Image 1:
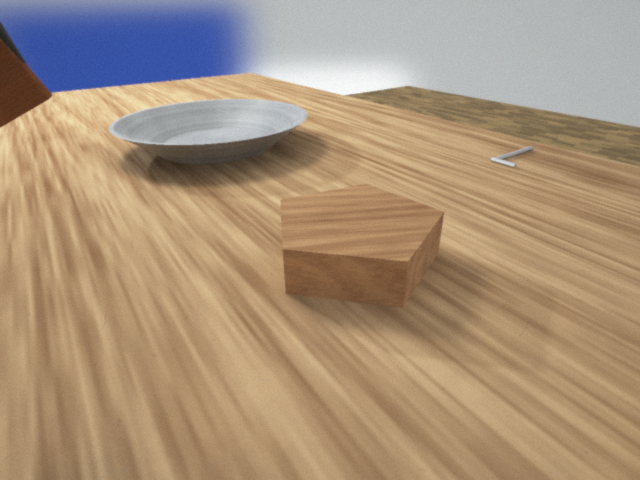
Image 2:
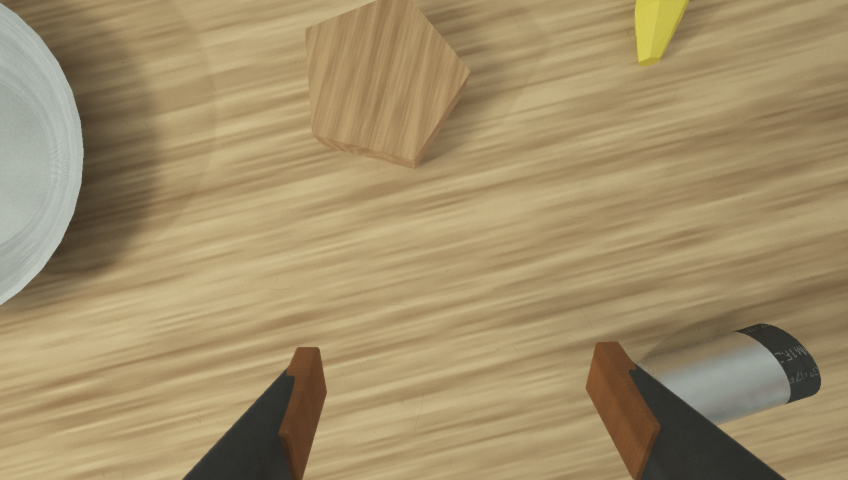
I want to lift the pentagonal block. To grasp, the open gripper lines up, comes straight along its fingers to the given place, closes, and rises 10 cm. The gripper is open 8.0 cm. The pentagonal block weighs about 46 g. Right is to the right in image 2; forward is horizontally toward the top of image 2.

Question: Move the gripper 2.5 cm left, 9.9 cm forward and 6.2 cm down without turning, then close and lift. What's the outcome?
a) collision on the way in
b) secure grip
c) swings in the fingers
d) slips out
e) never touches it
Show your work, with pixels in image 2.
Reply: Open fingertips: [305, 111] and [476, 109]
Their height above the table: 1.0 cm
Way in: clear.
The fingers overlap it by 1.5 cm from their tips.
Width at the pads: 6.7 cm
Once gripped, the pads press on it about 20° from head-on.
Weight: about 46 g
Center of mass: [383, 86]
The pads can hold that.
Answer: b

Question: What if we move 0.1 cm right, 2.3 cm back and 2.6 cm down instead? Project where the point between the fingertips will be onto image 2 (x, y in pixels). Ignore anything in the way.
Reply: [452, 405]

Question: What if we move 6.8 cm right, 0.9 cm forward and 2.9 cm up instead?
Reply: [776, 372]

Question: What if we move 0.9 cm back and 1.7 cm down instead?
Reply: [452, 376]

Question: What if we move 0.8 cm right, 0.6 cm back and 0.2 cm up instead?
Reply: [485, 388]

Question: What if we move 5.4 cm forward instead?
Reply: [457, 189]

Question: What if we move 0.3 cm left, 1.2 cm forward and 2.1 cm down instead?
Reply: [442, 314]

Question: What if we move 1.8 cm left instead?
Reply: [396, 368]

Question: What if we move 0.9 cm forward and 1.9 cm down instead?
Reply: [451, 324]
